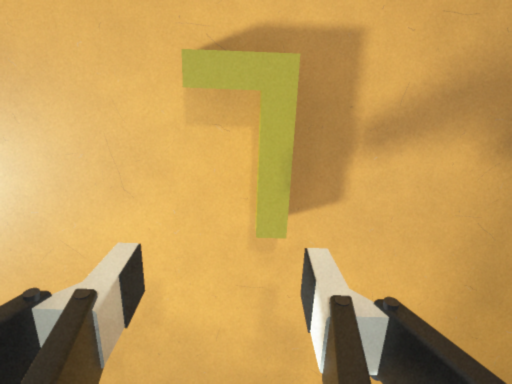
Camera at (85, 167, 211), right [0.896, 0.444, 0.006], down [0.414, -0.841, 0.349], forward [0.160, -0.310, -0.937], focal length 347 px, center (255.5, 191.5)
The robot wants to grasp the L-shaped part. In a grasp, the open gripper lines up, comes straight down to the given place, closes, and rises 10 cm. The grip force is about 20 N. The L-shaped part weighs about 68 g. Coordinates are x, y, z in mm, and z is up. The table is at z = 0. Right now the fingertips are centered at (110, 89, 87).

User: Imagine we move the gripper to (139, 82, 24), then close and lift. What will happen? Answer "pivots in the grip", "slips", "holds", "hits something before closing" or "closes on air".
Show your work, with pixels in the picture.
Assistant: Open fingertips: (216, 237) and (325, 240)
Their height above the table: 24 mm
Way in: clear.
The fingers overlap it by 6 mm from their tips.
Width at the pads: 17 mm
Once gripped, the pads press on it head-on.
Weight: about 68 g
Center of mass: (261, 126), 60 mm horizontally from the middle of where it's gripped
The pads can hold that.
Answer: holds

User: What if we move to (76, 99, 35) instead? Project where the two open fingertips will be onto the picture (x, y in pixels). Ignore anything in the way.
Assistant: (117, 175) and (242, 179)

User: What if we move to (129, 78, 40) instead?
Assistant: (194, 250) and (311, 253)
